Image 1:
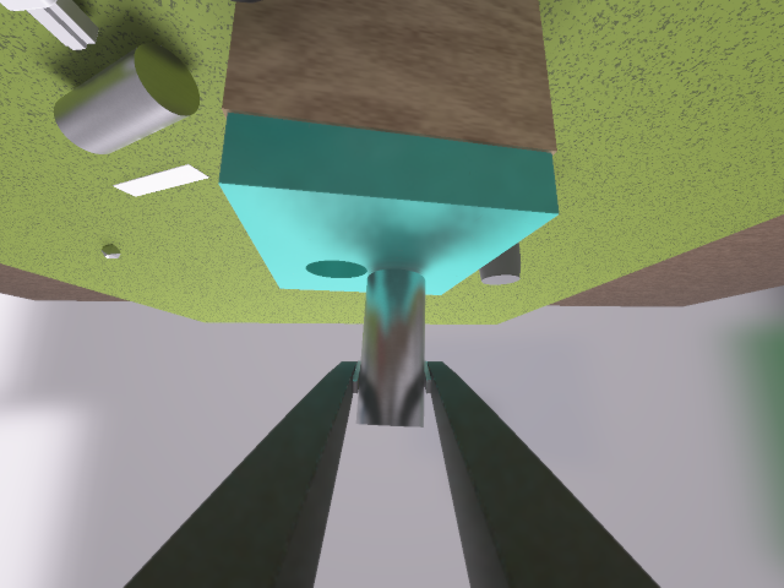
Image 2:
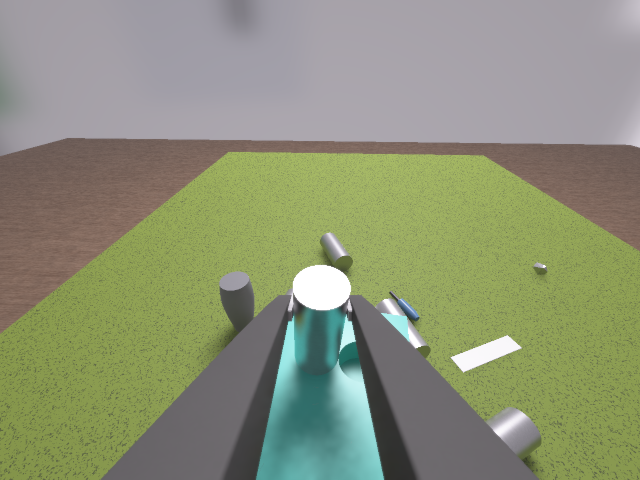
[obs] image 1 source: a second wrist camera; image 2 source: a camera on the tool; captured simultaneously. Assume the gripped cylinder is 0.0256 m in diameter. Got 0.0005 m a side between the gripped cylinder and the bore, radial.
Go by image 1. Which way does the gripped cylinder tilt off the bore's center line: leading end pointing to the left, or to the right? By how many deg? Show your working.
Leading end at [396, 281]
50 mm back along its center line: [391, 400]
If it were straight, that would be at [396, 400]
The difference has a component of 7.0 px to the left
At about 2.52 px/mm, that's 7.0 / 2.52 = 2.8 mm
Its tail end leans asin(2.8 / 50) = 3° that way, so its leading end points to the right
Answer: Right, 3 degrees
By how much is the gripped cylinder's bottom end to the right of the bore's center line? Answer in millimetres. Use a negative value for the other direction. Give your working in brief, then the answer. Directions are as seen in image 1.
Leading end at [396, 281], bore at [336, 270]
Gap along the axis ≈ 4.5 mm
Pushed straight in, it lands at [396, 271]
Its miss has a component of 59.4 px to the right
Scale that way ≈ 2.29 px/mm
Offset = 59.4 / 2.29 = 25.9 mm
Answer: 25.9
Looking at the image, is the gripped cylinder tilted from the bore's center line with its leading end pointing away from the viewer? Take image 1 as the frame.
Yes
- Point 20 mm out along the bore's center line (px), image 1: [335, 315]
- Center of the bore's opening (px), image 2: [361, 360]
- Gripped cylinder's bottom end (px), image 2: [316, 352]
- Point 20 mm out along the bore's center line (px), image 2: [364, 338]
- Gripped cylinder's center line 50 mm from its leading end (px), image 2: [320, 298]
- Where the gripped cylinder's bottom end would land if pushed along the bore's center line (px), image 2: [316, 357]
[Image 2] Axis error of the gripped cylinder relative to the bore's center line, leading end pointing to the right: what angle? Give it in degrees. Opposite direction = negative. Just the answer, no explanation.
-3
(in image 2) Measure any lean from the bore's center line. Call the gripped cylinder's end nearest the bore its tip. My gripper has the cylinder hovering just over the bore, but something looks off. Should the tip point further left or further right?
Further right.
